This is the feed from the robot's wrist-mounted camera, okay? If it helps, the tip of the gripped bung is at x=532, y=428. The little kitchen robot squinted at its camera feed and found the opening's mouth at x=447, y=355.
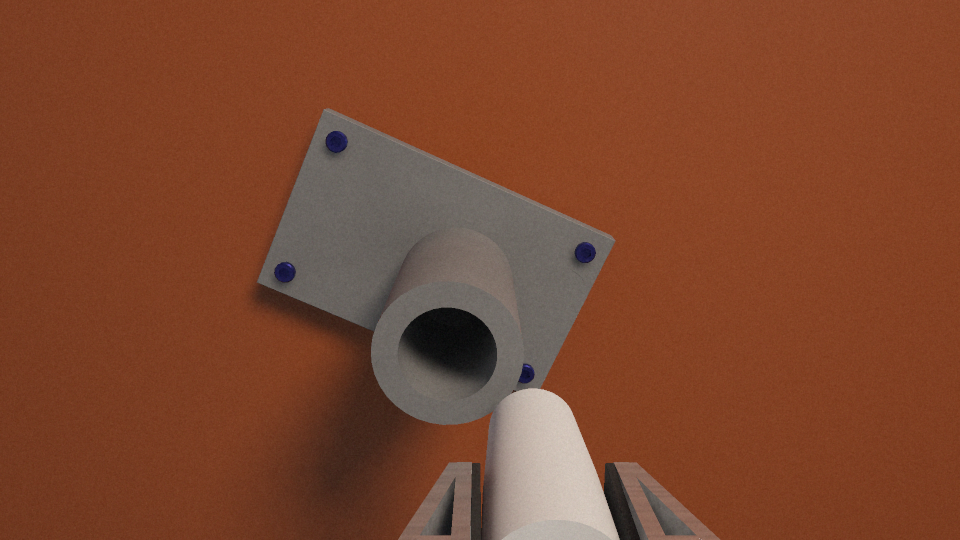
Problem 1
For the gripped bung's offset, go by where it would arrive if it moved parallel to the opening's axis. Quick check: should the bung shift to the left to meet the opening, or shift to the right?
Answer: It should shift to the left.
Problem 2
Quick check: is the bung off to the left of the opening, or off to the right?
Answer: It's off to the right.
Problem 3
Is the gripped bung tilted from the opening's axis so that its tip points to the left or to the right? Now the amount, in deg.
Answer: right, 0.1 degrees
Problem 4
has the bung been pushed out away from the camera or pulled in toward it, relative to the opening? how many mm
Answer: pushed out away from the camera, 12.6 mm
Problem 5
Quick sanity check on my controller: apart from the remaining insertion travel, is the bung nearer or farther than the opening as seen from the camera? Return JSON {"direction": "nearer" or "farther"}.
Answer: {"direction": "farther"}
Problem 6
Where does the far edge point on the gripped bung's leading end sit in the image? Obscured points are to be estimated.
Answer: x=532, y=466
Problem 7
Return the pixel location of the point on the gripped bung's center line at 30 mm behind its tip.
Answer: x=547, y=530
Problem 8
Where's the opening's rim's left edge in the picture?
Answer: x=397, y=356
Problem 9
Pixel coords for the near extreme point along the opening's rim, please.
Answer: x=445, y=307
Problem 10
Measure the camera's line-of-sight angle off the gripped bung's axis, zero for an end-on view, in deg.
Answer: 27.6 degrees
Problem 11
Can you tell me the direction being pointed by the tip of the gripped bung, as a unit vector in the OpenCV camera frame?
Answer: [0.00, -0.26, 0.97]
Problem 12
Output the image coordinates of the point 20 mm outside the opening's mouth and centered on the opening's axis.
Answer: x=441, y=403
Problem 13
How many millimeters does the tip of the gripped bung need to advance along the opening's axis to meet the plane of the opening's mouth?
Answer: 4.4 mm
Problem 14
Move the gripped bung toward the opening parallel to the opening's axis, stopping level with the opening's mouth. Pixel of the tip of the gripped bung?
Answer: x=530, y=417
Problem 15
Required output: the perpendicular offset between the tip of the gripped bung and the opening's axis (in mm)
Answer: 19.4 mm
